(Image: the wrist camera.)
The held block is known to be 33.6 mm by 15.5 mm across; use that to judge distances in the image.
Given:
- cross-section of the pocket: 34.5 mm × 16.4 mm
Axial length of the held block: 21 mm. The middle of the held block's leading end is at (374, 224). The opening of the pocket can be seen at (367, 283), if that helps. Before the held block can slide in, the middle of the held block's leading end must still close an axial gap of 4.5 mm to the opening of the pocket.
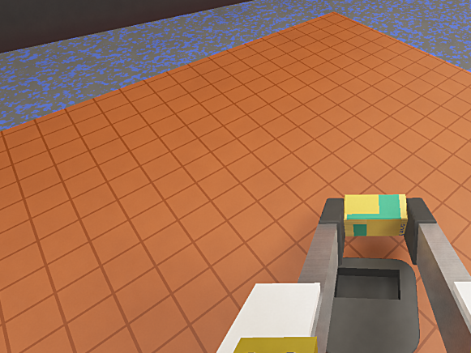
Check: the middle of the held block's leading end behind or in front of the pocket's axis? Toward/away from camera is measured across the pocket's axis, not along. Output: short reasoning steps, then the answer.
Leading end at (374, 224), pocket at (367, 283)
Gap along the axis ≈ 4.5 mm
Pushed straight in, it lands at (374, 228)
Its miss has a component of 54.6 px away from the viewer
Scale that way ≈ 1.6 px/mm
Offset = 54.6 / 1.6 = 34.1 mm
Answer: Behind
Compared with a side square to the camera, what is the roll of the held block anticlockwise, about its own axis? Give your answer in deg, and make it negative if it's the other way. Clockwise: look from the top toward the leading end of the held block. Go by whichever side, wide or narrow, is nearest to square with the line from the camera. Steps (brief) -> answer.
Across its leading end, its midline runs from (346, 224) to (401, 224)
Square to the camera, that would run from (347, 222) to (401, 226)
So it's rolled about 5° anticlockwise
Answer: 5
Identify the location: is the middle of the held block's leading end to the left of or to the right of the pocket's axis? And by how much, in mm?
Right, 2.0 mm
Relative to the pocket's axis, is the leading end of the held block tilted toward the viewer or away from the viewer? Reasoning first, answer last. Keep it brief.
Leading end at (374, 224)
20 mm back along its center line: (375, 207)
If it were straight, that would be at (375, 205)
The difference has a component of 2.0 px toward the viewer
At about 1.51 px/mm, that's 2.0 / 1.51 = 1.3 mm
Its top leans asin(1.3 / 20) = 4° that way, so its leading end points away from the viewer
Answer: Away
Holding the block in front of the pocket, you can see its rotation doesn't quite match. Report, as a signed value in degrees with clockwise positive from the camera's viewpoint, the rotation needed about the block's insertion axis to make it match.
+3 degrees
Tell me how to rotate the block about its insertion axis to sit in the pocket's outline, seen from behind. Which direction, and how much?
Clockwise, 3 degrees
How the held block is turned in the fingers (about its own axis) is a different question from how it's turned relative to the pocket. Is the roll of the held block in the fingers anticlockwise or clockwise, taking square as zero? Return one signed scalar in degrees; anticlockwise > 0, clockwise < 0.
0
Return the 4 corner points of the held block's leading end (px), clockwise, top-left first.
(347, 214), (400, 213), (402, 235), (346, 235)
